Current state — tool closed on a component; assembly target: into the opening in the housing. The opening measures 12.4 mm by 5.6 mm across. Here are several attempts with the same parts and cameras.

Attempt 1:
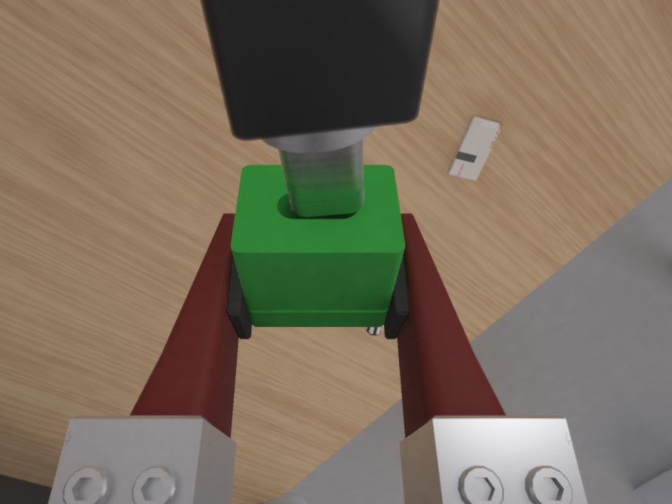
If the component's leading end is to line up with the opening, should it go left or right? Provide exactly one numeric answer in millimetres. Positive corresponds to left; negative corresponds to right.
1.5
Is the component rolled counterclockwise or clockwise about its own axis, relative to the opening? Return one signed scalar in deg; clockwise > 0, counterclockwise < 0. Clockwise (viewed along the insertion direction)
-2
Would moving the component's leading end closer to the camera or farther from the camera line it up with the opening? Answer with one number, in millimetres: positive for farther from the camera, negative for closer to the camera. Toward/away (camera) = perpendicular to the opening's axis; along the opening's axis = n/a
0.6
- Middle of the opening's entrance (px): (317, 205)
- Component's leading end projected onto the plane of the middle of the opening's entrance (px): (327, 208)
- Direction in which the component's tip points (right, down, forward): [0.10, 0.55, 0.83]

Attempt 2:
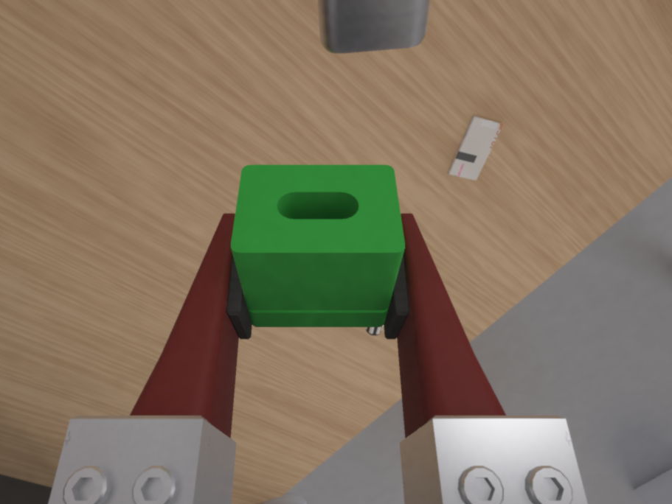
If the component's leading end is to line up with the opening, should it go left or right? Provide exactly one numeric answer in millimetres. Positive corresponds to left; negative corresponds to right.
5.7
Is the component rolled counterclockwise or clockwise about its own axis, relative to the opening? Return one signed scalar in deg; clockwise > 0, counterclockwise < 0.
-1
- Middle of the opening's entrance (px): (317, 205)
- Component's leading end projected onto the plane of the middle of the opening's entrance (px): (355, 205)
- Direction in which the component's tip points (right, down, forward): [0.08, 0.57, 0.82]

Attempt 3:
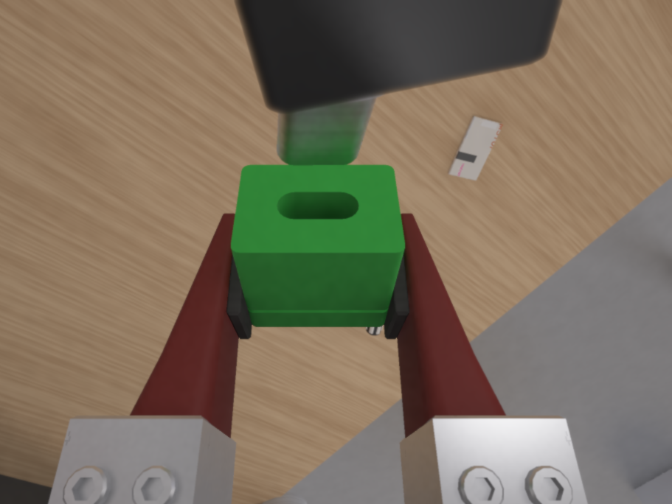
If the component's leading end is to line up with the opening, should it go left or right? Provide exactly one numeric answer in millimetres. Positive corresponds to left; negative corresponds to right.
0.0
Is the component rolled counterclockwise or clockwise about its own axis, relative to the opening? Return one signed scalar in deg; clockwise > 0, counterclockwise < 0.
-6
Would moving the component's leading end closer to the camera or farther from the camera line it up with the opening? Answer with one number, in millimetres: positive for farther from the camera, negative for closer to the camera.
0.0
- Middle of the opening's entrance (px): (317, 205)
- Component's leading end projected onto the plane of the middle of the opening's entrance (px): (317, 205)
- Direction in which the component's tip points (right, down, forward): [-0.11, 0.38, 0.92]

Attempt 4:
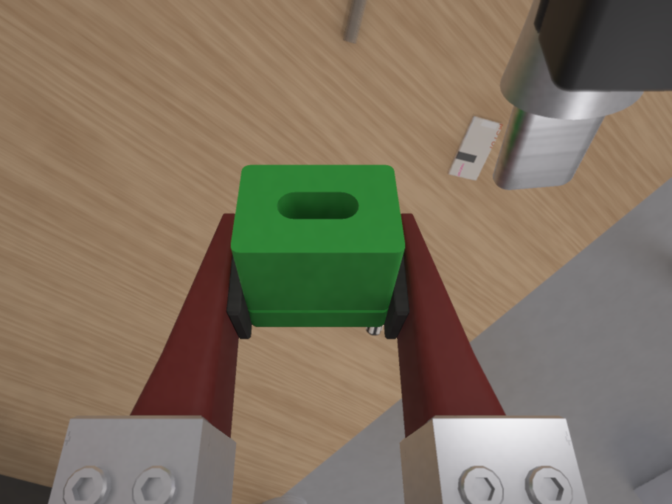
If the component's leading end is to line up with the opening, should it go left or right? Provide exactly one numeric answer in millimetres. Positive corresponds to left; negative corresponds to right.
28.8
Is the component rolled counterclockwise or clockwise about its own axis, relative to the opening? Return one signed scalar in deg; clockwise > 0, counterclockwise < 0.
0
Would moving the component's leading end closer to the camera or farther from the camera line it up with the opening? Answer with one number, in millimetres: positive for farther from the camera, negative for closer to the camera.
-10.6
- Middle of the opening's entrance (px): (317, 205)
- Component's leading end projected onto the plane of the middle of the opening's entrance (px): (518, 201)
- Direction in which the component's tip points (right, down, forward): [0.13, 0.51, 0.85]

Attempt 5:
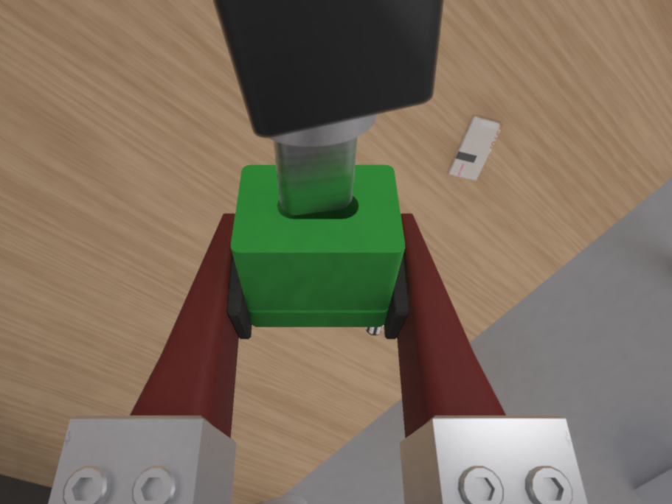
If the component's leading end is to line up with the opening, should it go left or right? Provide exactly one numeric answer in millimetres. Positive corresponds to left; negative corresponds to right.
-0.3
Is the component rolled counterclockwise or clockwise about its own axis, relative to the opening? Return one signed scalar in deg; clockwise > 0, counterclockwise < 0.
-10
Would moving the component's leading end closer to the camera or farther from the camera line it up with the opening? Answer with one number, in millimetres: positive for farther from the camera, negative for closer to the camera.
0.0
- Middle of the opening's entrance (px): (317, 205)
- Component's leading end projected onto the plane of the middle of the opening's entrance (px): (316, 205)
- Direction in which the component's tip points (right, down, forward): [0.00, 0.57, 0.82]

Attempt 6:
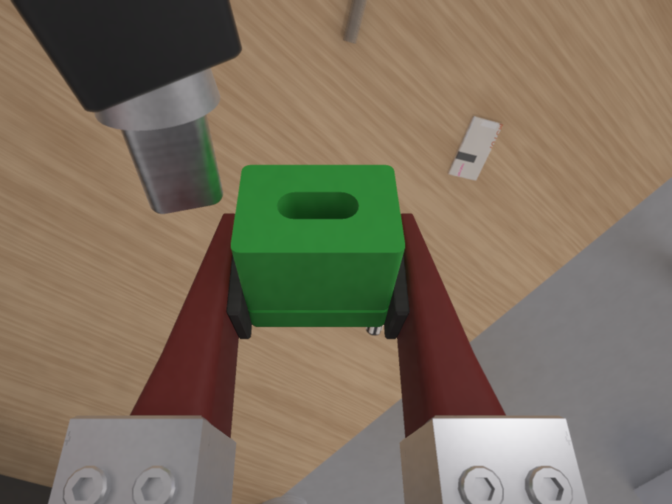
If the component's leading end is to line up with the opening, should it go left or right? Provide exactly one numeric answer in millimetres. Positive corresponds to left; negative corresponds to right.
-19.2
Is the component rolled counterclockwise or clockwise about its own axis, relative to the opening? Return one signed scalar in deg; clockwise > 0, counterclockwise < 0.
-16
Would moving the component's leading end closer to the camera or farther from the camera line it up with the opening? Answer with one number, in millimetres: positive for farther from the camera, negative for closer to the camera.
-4.5
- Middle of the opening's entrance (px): (317, 205)
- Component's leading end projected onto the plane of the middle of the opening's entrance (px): (188, 203)
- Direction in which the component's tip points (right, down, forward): [0.01, 0.67, 0.75]

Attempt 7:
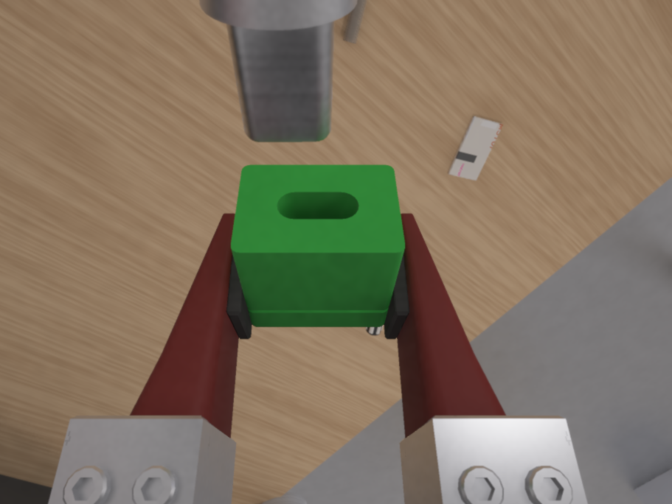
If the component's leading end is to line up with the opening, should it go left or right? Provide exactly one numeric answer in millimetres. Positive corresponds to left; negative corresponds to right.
-3.8
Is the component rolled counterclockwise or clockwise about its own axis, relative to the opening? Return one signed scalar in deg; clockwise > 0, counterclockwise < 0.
-1
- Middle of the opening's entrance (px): (317, 205)
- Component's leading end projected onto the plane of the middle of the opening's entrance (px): (293, 205)
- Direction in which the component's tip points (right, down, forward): [0.00, 0.57, 0.82]

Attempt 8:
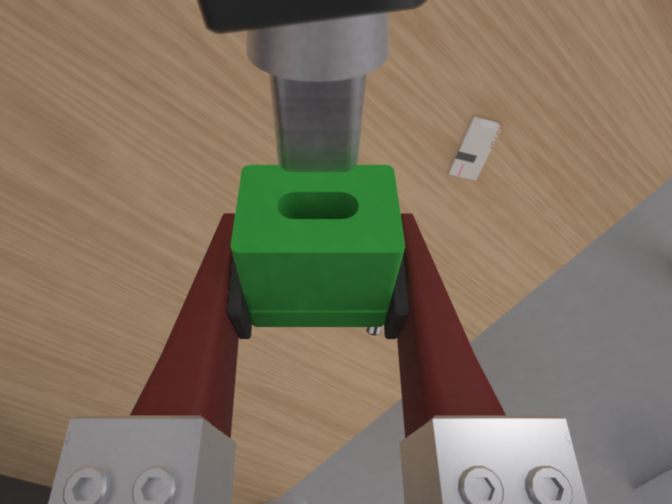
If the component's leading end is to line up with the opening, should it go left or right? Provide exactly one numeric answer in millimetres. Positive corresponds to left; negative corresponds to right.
0.0
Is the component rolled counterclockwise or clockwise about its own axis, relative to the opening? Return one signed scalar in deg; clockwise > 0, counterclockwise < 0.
0
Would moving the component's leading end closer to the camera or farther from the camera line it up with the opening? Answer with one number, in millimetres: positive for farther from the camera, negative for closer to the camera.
0.0
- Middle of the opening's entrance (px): (317, 205)
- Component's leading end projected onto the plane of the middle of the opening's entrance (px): (317, 205)
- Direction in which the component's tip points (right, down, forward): [0.00, 0.57, 0.82]
